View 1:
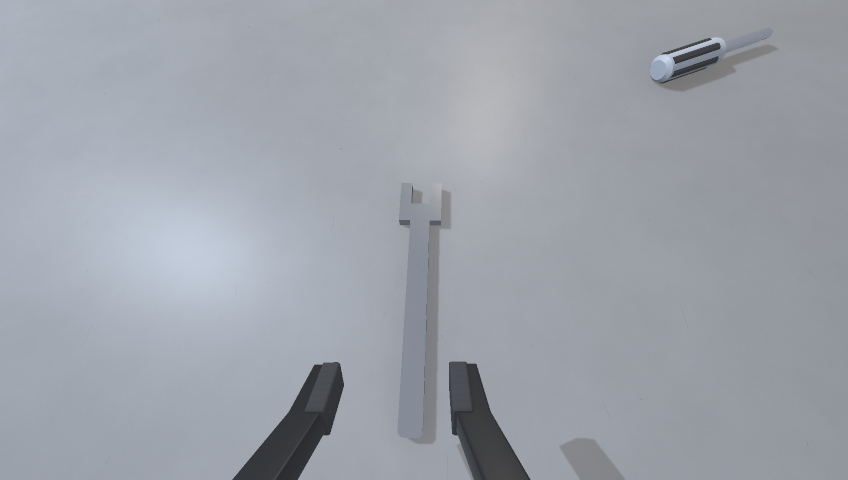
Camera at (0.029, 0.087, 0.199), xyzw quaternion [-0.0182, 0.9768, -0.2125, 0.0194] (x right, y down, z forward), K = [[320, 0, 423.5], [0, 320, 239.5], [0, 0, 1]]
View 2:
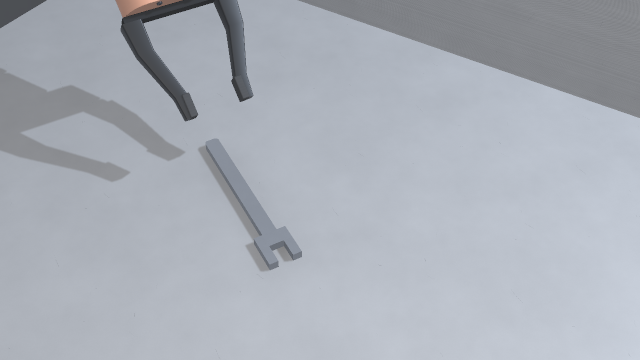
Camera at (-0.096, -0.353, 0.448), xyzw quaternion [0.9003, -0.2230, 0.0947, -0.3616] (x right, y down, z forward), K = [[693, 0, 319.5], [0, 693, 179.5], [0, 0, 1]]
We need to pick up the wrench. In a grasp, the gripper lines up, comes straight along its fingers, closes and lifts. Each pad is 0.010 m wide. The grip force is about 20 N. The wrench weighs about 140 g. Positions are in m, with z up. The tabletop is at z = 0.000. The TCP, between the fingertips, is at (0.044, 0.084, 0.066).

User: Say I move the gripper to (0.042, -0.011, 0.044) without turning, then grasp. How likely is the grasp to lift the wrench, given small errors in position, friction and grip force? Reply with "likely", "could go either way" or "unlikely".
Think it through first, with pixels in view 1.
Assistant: Open fingertips: (380, 196) and (452, 194)
Their height above the table: 0.044 m
Way in: clear.
Between the pads: nothing. They close 0.042 m to the side of it.
Answer: unlikely
